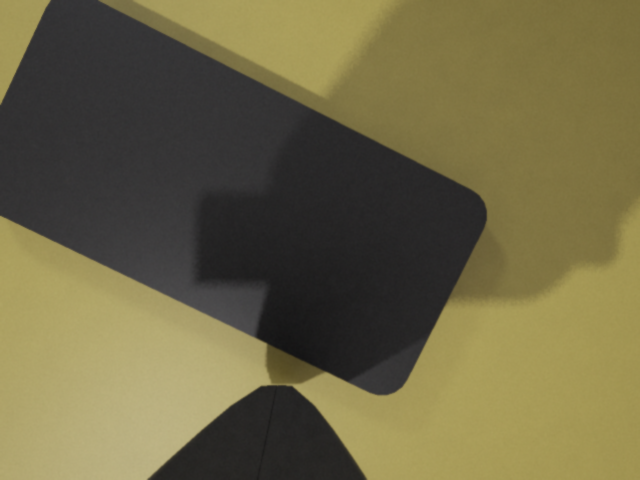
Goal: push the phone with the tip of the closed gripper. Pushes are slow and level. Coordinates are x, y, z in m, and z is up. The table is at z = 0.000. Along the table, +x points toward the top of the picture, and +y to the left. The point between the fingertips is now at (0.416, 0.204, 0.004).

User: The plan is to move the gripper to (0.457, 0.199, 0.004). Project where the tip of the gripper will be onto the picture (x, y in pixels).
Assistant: (293, 254)

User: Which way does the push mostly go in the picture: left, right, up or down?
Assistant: up

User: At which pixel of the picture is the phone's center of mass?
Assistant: (234, 200)

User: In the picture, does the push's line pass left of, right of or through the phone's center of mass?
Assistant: Right of it

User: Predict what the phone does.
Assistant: It slides, and turns counterclockwise by about 20° (seen from above).
